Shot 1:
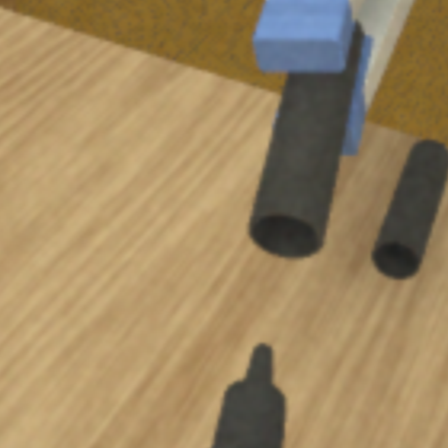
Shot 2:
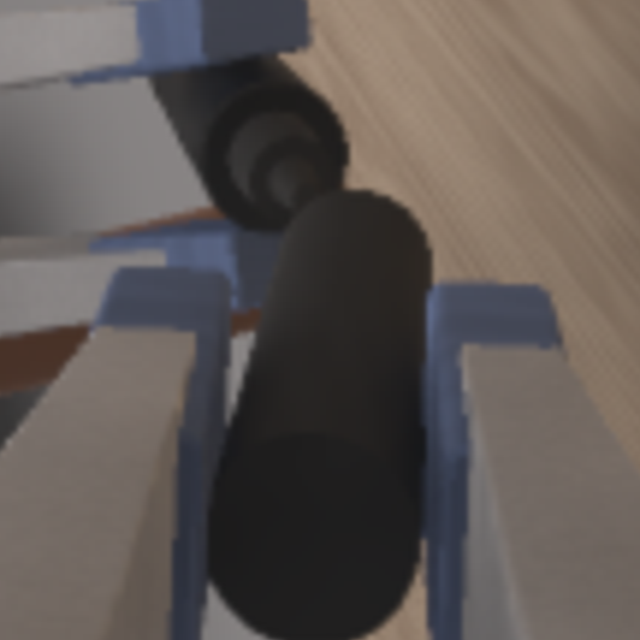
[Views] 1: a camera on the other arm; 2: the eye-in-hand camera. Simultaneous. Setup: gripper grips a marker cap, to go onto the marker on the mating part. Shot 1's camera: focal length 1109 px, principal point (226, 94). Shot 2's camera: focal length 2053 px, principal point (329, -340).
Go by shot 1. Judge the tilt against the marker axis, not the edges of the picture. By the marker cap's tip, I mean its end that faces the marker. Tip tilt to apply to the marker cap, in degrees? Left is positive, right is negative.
-3.0°
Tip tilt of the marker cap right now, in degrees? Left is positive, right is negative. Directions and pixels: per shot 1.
+3.0°
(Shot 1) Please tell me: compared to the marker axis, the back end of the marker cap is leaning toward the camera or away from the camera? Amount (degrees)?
toward, 13.6 degrees
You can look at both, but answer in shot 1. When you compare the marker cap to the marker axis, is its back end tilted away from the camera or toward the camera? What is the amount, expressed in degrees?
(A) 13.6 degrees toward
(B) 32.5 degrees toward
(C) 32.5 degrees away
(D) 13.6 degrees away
A
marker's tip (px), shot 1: (263, 350)
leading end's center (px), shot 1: (285, 236)
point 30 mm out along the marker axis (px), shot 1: (282, 232)
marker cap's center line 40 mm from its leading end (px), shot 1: (319, 85)
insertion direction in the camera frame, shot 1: [-0.15, 0.54, -0.83]
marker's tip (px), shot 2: (306, 199)
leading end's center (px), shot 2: (355, 264)
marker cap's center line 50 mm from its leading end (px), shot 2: (317, 499)
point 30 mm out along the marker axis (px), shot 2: (353, 259)
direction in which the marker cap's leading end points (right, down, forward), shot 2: [0.07, -0.03, 1.00]
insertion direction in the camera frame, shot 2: [-0.16, 0.07, 0.99]
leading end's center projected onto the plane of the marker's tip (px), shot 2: (309, 204)
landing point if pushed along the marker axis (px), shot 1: (267, 352)
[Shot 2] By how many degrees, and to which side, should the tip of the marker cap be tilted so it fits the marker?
12.6° to the left
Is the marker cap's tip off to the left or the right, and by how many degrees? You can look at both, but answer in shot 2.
The right, 12.6°
